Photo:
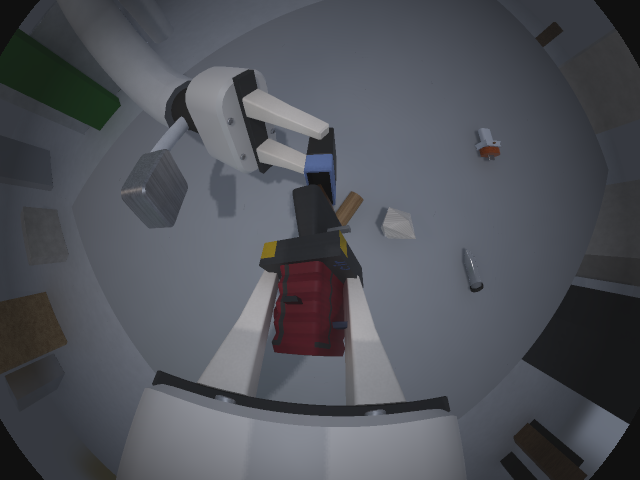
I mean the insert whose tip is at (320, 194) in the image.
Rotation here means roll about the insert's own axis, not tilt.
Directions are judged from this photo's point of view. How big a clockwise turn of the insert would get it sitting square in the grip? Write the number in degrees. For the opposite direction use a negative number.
+25
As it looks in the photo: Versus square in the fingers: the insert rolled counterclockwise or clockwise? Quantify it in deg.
counterclockwise, 25°
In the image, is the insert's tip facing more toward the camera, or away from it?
away
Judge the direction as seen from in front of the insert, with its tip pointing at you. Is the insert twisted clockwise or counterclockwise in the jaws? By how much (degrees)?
clockwise, 25°
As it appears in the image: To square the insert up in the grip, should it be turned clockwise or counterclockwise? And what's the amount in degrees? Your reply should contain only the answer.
clockwise, 25°
